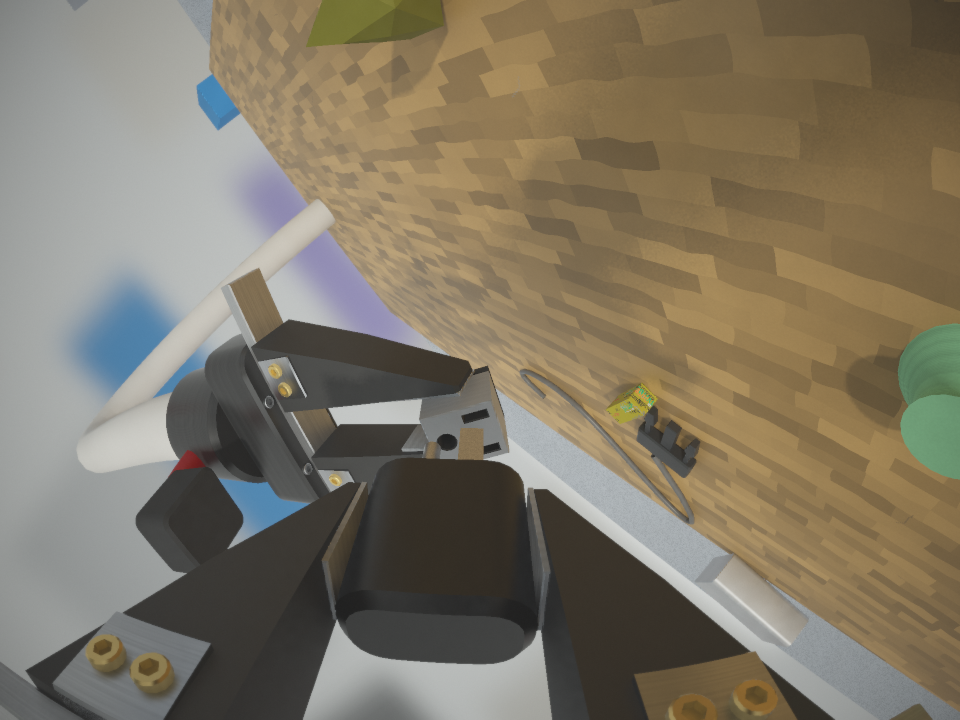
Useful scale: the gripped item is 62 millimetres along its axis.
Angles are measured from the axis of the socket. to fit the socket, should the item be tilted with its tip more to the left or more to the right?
left

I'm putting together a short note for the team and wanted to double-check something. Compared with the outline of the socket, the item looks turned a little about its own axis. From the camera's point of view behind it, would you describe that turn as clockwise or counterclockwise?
Clockwise

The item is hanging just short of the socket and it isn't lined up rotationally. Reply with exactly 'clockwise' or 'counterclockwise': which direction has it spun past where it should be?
clockwise

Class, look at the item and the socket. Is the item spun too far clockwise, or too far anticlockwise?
clockwise

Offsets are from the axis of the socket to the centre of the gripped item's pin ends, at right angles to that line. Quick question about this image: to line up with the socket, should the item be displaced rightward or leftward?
It should be displaced rightward.

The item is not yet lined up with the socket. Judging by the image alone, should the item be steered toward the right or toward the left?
Toward the right

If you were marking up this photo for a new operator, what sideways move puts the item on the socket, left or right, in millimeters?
Right, 3.4 mm

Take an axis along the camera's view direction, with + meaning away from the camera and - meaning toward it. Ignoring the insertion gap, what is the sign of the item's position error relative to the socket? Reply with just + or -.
-

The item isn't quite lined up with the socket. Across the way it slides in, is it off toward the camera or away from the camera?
toward
